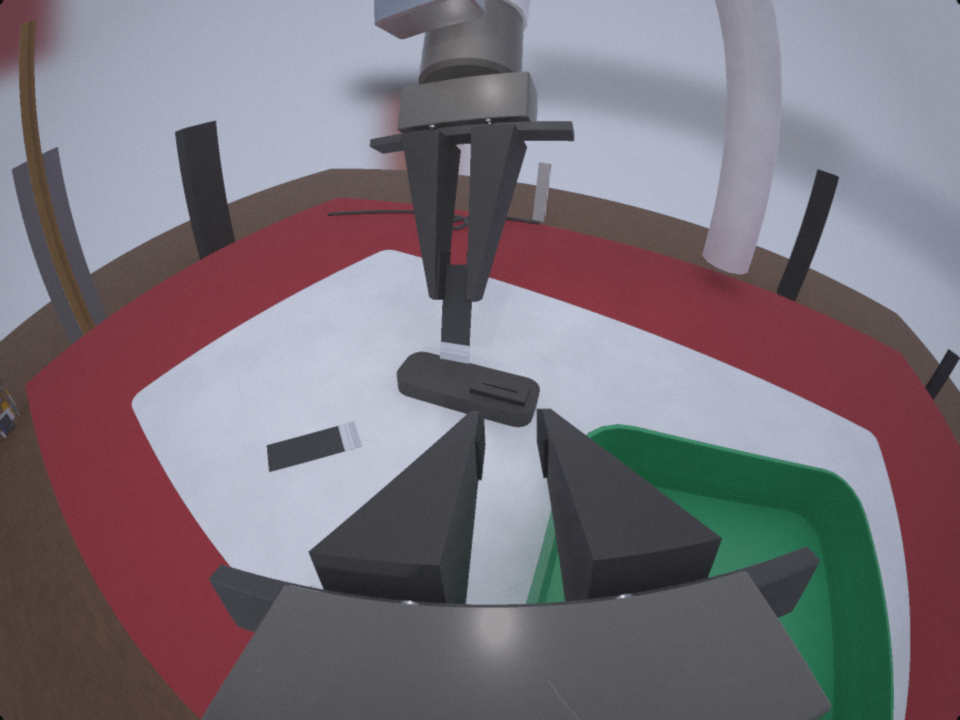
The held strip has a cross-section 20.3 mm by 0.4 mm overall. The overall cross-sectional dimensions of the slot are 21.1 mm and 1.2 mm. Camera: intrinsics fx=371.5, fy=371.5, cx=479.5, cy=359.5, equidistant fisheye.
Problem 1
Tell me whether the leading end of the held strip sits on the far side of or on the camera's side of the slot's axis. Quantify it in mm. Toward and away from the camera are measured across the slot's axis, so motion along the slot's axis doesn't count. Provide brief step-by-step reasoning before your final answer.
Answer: Leading end at (454, 360), slot at (500, 387)
Gap along the axis ≈ 11.2 mm
Pushed straight in, it lands at (453, 375)
Its miss has a component of 9.3 px away from the camera
Scale that way ≈ 1.12 px/mm
Offset = 9.3 / 1.12 = 8.3 mm
Answer: 8.3 mm to the far side

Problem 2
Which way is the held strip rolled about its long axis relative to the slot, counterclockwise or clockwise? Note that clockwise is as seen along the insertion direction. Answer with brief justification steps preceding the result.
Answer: Across its leading end, its midline runs from (440, 358) to (468, 363)
Matched to the slot, that would run from (438, 358) to (469, 362)
So it's rolled about 14° clockwise
Answer: clockwise

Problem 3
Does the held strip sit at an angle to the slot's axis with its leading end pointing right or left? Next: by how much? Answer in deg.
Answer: 0 degrees

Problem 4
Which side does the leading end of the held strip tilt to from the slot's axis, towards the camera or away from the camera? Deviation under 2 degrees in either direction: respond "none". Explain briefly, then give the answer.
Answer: If it were straight, the held strip would be seen about 51° from end-on
It's seen about 78° from end-on
Its back end leans 78 - 51 = 27° away from the camera, so its leading end points towards the camera
Answer: towards

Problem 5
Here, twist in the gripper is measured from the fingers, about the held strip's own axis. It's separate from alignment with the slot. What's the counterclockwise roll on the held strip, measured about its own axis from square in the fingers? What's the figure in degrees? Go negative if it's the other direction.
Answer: -13

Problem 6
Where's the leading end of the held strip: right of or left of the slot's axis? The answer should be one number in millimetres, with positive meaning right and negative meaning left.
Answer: -27.8
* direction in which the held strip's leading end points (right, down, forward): [-0.06, 0.98, 0.20]
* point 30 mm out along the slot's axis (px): (505, 346)
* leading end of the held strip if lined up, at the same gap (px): (501, 373)
